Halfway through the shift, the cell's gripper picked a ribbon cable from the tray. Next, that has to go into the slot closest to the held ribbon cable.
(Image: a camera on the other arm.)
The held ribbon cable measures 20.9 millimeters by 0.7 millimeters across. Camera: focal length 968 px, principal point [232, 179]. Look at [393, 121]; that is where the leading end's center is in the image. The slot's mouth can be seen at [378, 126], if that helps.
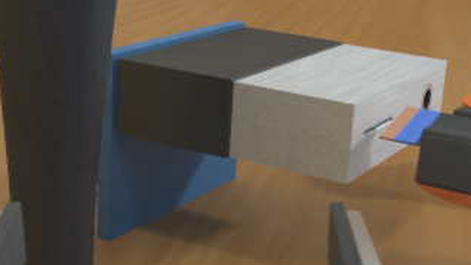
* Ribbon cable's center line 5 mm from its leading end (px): [410, 125]
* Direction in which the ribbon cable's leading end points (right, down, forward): [-0.87, -0.21, 0.46]
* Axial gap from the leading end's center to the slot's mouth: 5.8 mm
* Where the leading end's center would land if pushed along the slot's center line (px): [374, 118]
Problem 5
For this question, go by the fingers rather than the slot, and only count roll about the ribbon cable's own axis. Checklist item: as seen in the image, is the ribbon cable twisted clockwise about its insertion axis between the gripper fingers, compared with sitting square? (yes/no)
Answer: No
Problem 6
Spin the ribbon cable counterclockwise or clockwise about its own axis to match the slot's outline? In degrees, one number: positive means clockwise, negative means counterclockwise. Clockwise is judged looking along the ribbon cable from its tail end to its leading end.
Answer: 12
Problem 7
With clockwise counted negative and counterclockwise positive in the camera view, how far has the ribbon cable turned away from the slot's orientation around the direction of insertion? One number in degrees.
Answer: +12°
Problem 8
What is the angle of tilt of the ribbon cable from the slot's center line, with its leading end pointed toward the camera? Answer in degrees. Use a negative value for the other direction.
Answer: 0
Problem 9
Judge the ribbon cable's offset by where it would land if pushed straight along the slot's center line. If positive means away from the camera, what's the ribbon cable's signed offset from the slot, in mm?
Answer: -4.6 mm
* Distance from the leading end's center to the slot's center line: 5.0 mm
